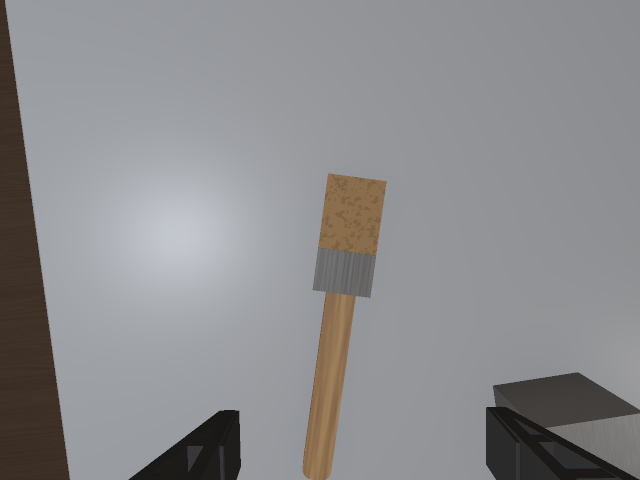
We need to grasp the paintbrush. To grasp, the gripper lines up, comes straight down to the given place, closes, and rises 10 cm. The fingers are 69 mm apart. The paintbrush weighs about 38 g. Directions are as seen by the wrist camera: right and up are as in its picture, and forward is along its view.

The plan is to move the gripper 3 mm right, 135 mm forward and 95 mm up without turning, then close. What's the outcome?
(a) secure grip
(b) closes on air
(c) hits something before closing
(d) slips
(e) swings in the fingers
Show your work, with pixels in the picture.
Open fingertips: (288, 175) and (402, 173)
Their height above the table: 8 mm
Way in: clear.
The fingers overlap it by 4 mm from their tips.
Width at the pads: 35 mm
Once gripped, the pads press on it head-on.
Weight: about 38 g
Center of mass: (338, 305), 78 mm horizontally from the middle of where it's gripped
The pads can hold that.
Answer: a
